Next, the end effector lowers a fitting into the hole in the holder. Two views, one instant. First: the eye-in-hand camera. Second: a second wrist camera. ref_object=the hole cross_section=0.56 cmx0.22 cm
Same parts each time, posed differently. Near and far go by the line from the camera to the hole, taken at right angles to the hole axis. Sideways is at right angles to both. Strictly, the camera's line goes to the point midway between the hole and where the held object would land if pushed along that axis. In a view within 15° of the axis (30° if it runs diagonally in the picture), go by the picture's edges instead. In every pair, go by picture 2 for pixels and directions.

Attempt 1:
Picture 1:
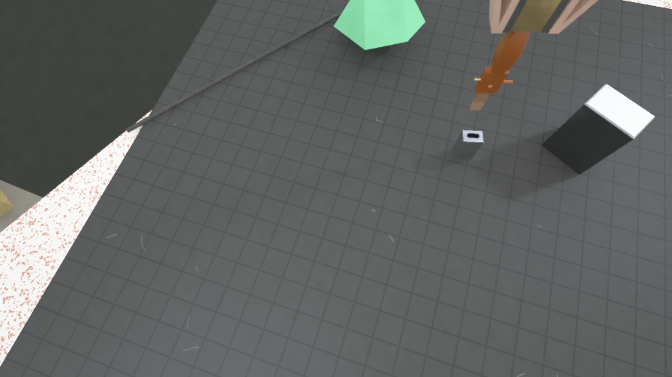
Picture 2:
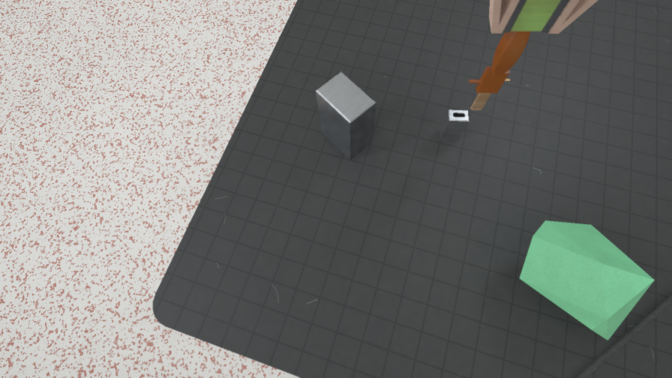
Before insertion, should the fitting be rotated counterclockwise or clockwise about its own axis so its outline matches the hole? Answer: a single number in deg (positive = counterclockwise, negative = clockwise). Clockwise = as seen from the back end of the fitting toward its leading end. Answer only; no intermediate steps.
-1

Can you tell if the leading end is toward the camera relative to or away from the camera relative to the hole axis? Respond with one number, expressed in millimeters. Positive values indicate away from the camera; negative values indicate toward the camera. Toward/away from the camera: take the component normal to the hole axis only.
-3.7
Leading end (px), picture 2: [476, 108]
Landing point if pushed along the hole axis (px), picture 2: [466, 125]

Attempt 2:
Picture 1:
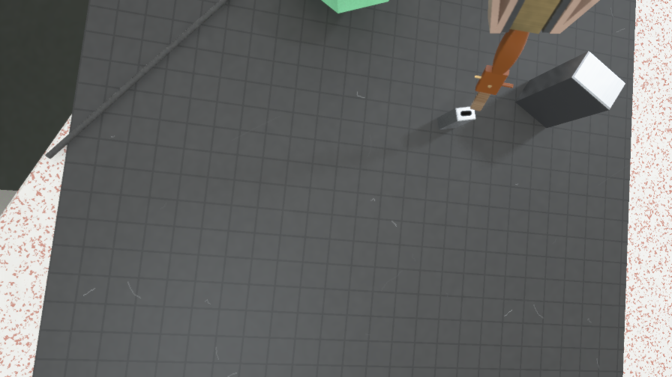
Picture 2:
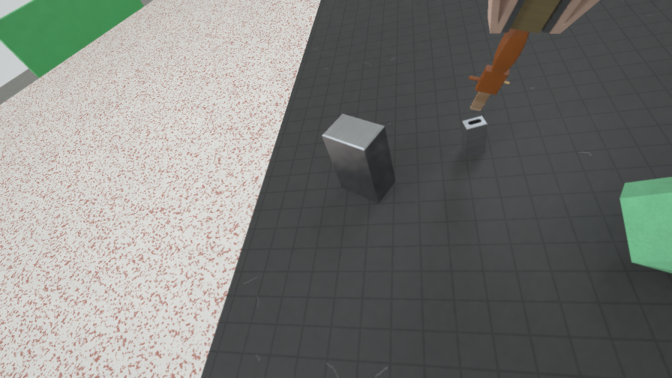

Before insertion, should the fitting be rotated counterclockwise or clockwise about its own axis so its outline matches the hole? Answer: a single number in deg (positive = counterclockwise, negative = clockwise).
25

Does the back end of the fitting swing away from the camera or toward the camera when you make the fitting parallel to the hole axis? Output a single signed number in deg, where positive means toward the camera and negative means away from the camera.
-15

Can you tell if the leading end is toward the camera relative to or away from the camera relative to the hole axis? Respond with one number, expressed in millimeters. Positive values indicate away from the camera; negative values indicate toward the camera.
0.0
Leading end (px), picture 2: [475, 108]
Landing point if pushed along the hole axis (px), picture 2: [474, 121]

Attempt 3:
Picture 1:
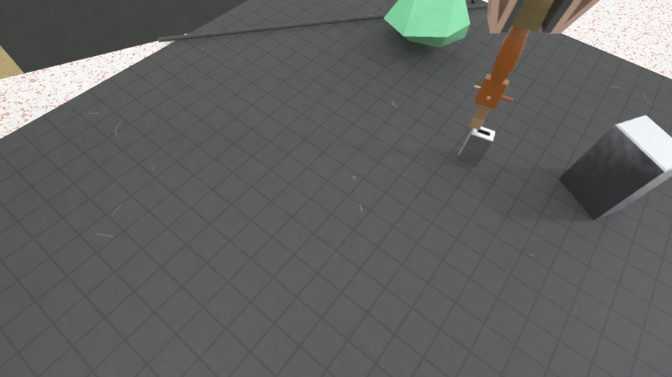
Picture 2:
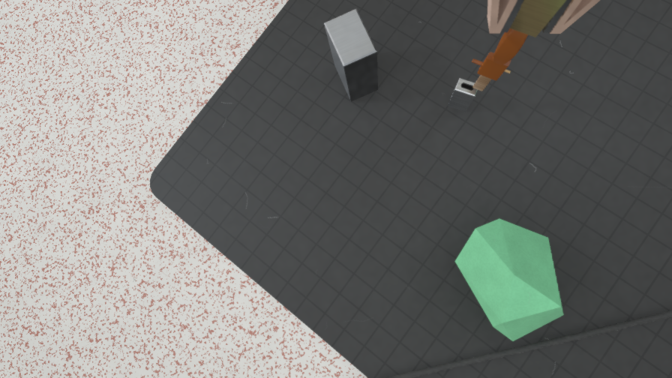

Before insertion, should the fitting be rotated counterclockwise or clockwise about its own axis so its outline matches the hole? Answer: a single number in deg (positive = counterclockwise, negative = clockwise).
2
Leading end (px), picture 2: [478, 88]
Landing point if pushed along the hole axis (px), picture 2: [477, 89]
